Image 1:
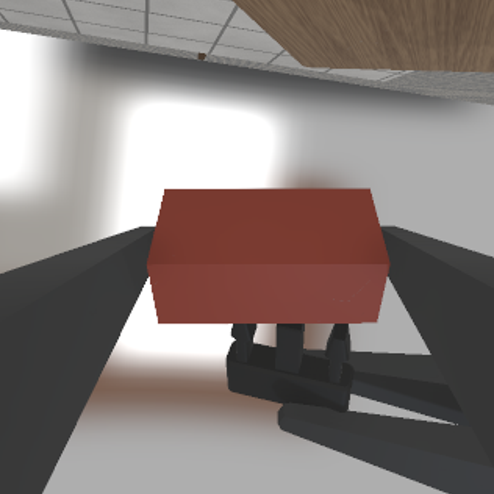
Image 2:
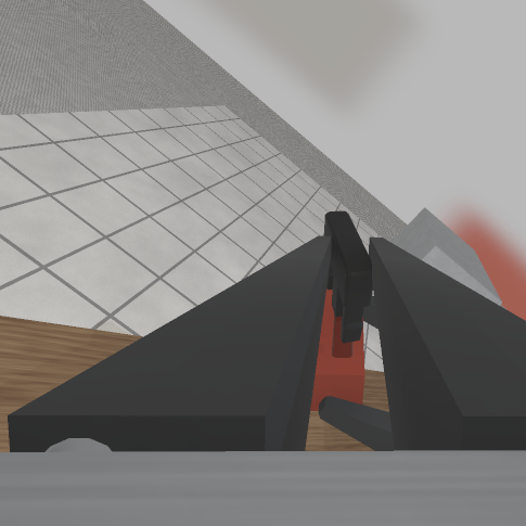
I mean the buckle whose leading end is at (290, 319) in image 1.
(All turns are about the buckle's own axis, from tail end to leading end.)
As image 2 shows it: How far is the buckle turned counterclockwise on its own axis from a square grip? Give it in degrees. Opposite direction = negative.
15.2
